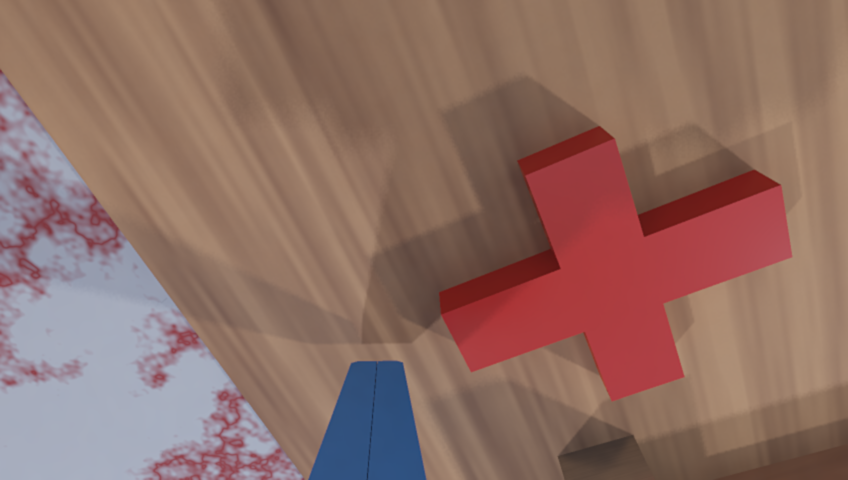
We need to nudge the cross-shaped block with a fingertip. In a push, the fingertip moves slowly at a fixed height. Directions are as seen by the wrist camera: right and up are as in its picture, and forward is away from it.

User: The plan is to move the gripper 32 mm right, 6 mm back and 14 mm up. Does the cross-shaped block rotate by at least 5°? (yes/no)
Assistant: no

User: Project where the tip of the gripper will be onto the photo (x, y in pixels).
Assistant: [496, 319]
